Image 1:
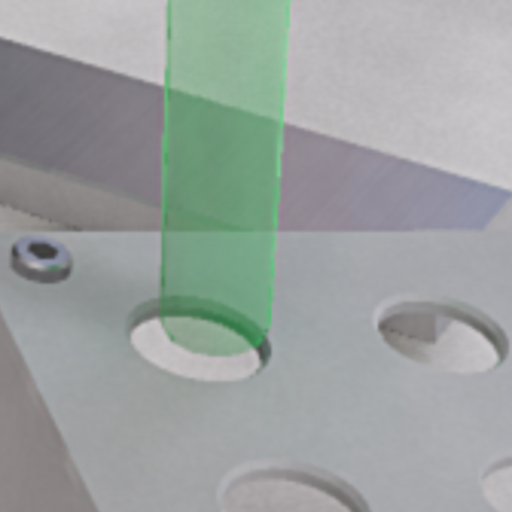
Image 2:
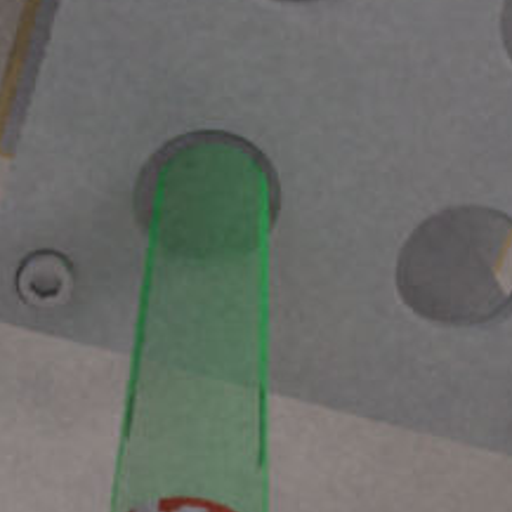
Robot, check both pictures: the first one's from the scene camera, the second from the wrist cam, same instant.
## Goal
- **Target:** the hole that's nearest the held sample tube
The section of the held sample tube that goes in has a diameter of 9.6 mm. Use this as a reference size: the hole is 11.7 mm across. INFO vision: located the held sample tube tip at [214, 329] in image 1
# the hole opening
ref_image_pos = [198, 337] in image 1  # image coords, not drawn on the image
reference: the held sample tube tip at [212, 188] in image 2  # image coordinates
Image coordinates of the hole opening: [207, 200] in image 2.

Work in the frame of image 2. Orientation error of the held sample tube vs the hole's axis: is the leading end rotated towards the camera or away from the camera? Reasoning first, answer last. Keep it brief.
If it were straight, the held sample tube would be seen about 22° from end-on
It's seen about 27° from end-on
Its back end leans 27 - 22 = 5° away from the camera, so its leading end points towards the camera
Final answer: towards

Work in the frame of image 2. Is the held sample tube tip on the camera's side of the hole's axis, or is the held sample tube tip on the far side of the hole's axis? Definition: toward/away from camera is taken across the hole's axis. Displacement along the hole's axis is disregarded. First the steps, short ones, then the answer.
Image 2: leading end at [212, 188], hole at [207, 200]
Image 1: leading end at [214, 329], hole at [198, 337]
Let g be the gap along the axis, d the offset away from image 2's camera, and s the offset to the right in image 2
s ≈ 0.6 mm
In image 2 it looks -0.9 mm out along the axis: 0.38 g + 0.93 d - 0.01 s = -0.9
In image 1 it looks 1.0 mm out along the axis: 0.85 g - 0.42 d - 0.32 s = 1.0
Solving: g = 0.8 mm, d = -1.3 mm
Final answer: camera's side

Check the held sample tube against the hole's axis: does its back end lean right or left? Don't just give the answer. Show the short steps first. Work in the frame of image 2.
Leading end at [212, 188]
30 mm back along its center line: [197, 392]
If it were straight, that would be at [242, 354]
The difference has a component of 50.7 px left
At about 14.9 px/mm, that's 50.7 / 14.9 = 3.4 mm
Its back end leans asin(3.4 / 30) = 7° that way, so its leading end points right
Final answer: left
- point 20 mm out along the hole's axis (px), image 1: [241, 126]
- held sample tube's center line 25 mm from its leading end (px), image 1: [226, 52]
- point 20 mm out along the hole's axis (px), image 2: [224, 302]
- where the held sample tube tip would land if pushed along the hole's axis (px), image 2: [211, 185]
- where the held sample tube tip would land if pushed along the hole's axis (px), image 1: [213, 337]
